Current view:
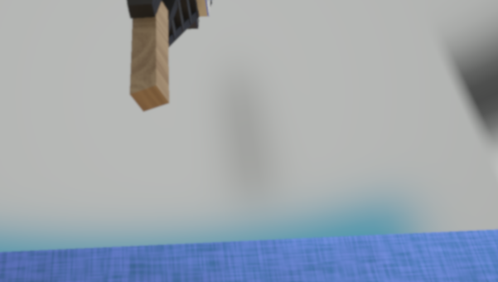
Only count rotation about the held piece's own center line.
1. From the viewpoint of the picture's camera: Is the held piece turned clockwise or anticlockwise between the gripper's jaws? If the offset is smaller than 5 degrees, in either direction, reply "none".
Anticlockwise
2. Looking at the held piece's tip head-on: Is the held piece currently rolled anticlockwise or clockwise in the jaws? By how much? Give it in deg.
Anticlockwise, 17 degrees
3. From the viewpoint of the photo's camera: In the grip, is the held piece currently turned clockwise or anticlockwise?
Anticlockwise
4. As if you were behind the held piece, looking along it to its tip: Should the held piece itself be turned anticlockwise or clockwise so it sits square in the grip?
Anticlockwise
